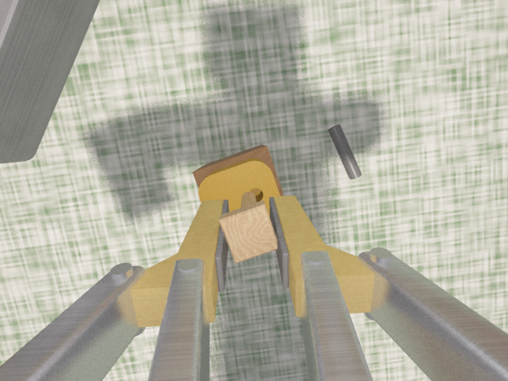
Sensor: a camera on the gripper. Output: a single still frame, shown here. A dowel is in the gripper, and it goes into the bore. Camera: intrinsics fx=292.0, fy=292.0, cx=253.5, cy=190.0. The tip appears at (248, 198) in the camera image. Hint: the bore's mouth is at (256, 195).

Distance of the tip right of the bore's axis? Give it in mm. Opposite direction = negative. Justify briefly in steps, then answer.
Tip at (248, 198), bore at (256, 195)
Gap along the axis ≈ 8.8 mm
Pushed straight in, it lands at (248, 195)
Its miss has a component of 7.5 px left
Scale that way ≈ 1.95 px/mm
Offset = 7.5 / 1.95 = 3.8 mm
Answer: -3.8
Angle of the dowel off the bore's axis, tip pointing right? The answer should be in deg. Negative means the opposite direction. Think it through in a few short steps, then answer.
Tip at (248, 198)
50 mm back along its center line: (249, 229)
If it were straight, that would be at (250, 229)
The difference has a component of 1.4 px left
At about 3.18 px/mm, that's 1.4 / 3.18 = 0.4 mm
Its back end leans asin(0.4 / 50) = 0° that way
Answer: 0
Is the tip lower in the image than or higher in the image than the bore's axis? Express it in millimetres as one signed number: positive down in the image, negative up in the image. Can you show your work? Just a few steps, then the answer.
Tip at (248, 198), bore at (256, 195)
Gap along the axis ≈ 8.8 mm
Pushed straight in, it lands at (248, 195)
Its miss has a component of 0.1 px down in the image
Scale that way ≈ 1.92 px/mm
Offset = 0.1 / 1.92 = 0.1 mm
Answer: 0.1
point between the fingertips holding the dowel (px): (249, 210)
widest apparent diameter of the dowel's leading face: 14 px
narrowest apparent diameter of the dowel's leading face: 14 px
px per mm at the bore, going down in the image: 1.9
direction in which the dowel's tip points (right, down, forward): [-0.02, -0.17, 0.99]
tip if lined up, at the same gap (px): (256, 198)
